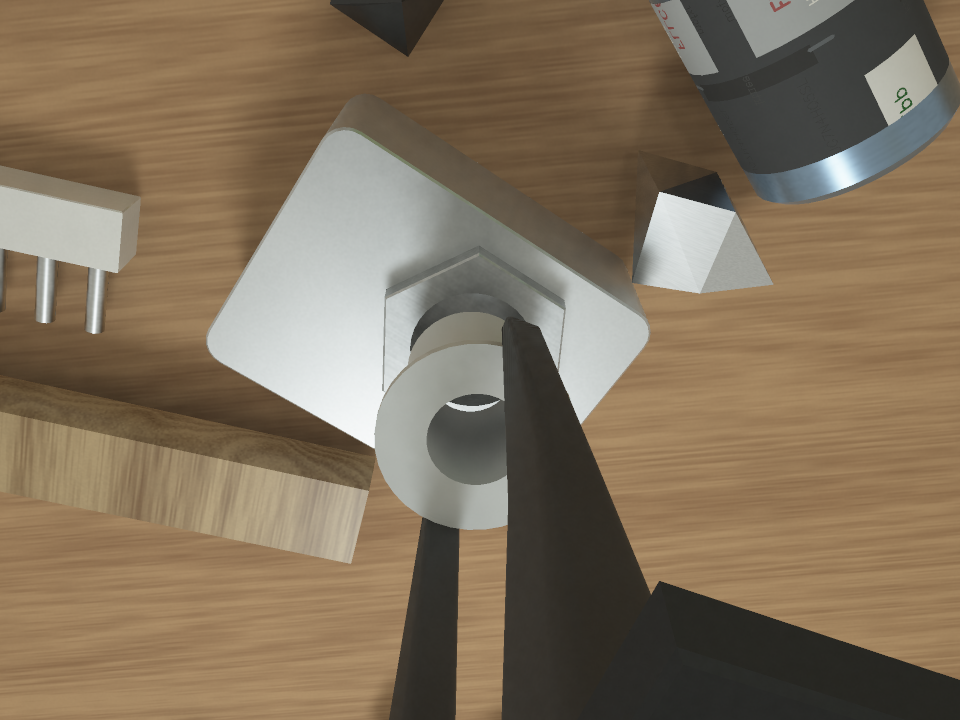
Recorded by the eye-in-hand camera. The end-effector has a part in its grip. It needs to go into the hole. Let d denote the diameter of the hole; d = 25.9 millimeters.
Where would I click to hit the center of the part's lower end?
(471, 372)
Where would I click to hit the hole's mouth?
(472, 351)
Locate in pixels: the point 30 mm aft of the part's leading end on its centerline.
(476, 435)
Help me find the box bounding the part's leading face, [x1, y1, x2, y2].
[407, 311, 534, 430]
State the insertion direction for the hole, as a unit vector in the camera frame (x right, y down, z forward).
[0.00, -0.43, 0.90]
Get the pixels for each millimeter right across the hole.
4.8
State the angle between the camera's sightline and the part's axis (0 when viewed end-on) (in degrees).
21°
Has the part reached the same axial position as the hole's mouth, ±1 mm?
No
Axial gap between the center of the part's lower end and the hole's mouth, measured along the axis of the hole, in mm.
10.3 mm
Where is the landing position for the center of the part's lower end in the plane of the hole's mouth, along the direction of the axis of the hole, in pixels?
(471, 350)
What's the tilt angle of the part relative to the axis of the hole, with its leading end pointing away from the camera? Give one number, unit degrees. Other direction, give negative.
+5
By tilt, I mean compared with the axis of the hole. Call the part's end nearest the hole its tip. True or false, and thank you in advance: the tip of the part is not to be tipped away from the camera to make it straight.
True
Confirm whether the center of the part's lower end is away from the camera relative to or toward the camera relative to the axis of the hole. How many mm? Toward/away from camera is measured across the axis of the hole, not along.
0.0 mm
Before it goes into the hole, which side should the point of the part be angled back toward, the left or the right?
It should be angled back toward the right.
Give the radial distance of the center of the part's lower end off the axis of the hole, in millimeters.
0.2 mm
